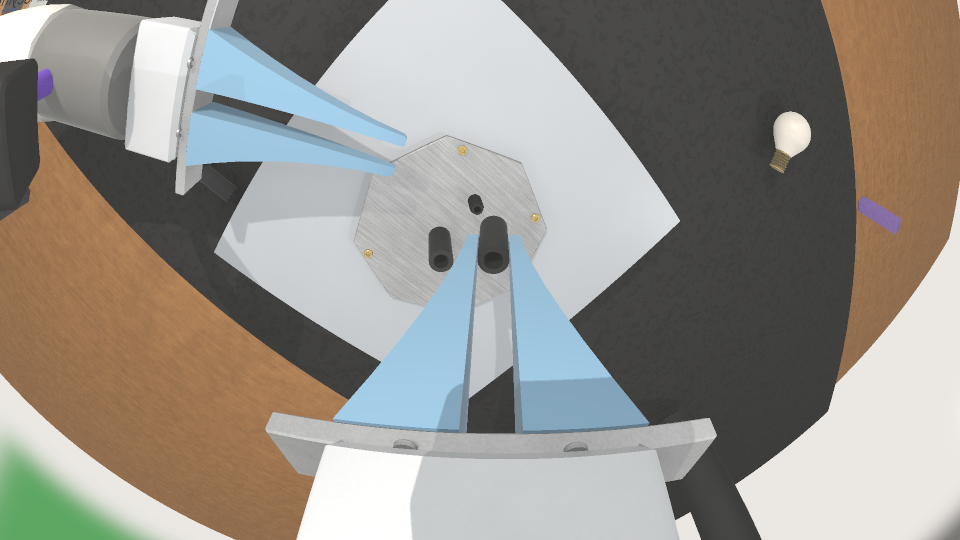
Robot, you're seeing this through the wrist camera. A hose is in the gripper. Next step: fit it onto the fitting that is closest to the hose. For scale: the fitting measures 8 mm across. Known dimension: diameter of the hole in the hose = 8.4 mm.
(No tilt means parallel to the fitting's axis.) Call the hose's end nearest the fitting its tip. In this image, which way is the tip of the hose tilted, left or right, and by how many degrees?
Right, 9 degrees

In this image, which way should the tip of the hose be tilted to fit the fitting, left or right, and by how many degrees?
Left, 9 degrees

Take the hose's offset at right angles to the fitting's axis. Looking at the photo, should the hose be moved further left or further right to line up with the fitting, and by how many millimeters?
Further left, 4.8 mm

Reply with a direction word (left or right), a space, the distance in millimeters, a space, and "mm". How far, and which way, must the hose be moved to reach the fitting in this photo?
left 4.8 mm
